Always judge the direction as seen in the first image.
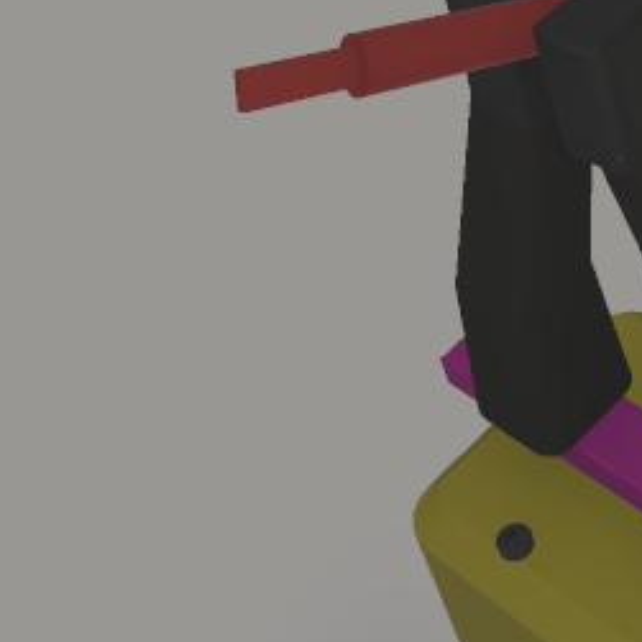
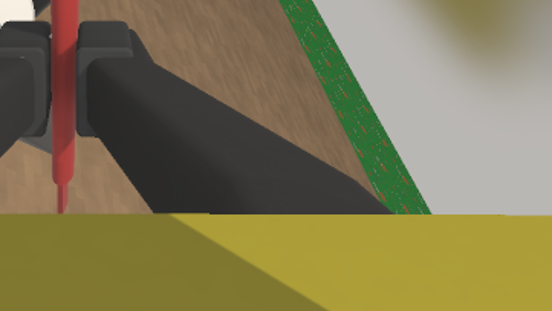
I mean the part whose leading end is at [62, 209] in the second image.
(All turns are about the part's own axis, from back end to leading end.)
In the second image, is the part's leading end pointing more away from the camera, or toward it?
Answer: away
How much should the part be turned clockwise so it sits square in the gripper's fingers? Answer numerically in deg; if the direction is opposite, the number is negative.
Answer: +16
